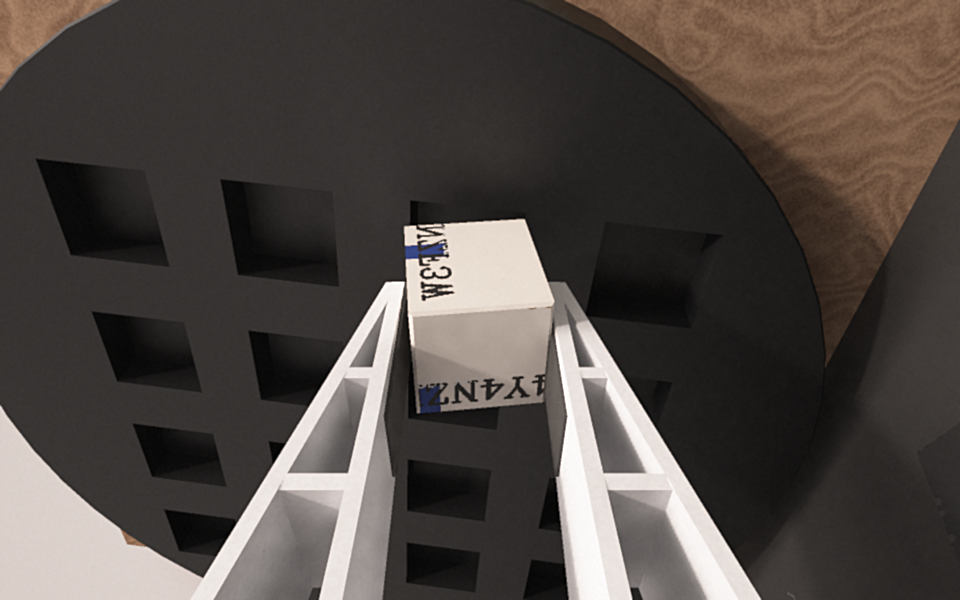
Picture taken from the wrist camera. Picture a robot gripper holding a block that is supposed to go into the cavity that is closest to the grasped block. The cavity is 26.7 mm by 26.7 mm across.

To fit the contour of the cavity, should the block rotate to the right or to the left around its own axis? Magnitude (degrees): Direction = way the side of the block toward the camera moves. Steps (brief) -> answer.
Across its leading end, its midline runs from (411, 274) to (518, 267)
Matched to the cavity, that would run from (411, 271) to (518, 270)
So it's rolled about 4° to the left
Final answer: Right, 4°
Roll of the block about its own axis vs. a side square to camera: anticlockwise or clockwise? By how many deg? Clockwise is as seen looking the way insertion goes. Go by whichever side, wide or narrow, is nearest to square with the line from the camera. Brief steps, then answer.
Across its leading end, its midline runs from (411, 274) to (518, 267)
Square to the camera, that would run from (412, 280) to (518, 261)
So it's rolled about 8° clockwise
Final answer: Clockwise, 8°
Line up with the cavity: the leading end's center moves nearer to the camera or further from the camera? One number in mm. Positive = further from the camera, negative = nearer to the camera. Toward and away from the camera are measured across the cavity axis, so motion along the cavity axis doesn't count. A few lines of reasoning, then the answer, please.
Leading end at (465, 270), cavity at (464, 256)
Gap along the axis ≈ 11.8 mm
Pushed straight in, it lands at (471, 244)
Its miss has a component of 13.1 px nearer to the camera
Scale that way ≈ 3.6 px/mm
Offset = 13.1 / 3.6 = 3.6 mm
Final answer: 3.6
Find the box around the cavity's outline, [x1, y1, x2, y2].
[409, 200, 525, 307]
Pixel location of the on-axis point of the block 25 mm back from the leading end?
(479, 345)
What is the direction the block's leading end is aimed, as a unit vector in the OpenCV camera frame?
[-0.12, -0.60, 0.79]
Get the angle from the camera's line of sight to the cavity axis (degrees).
31°
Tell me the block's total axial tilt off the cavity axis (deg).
13°
